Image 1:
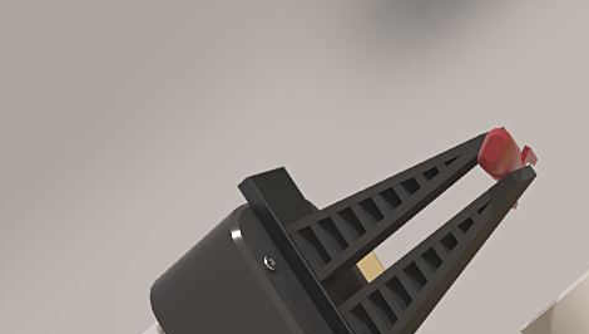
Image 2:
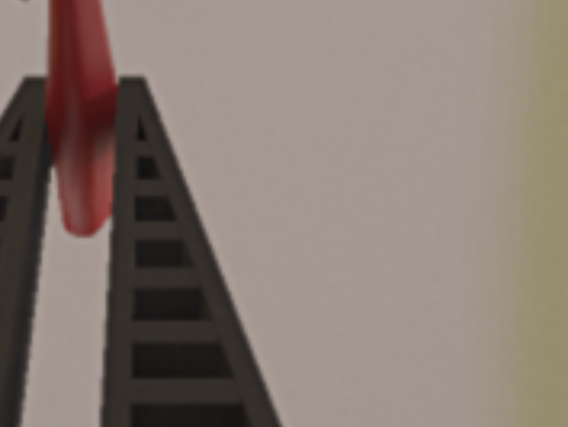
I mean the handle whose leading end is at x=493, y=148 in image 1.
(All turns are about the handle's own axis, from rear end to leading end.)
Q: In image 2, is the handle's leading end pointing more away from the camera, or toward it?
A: Away
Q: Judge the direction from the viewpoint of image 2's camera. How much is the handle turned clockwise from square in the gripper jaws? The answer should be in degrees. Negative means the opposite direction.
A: 31
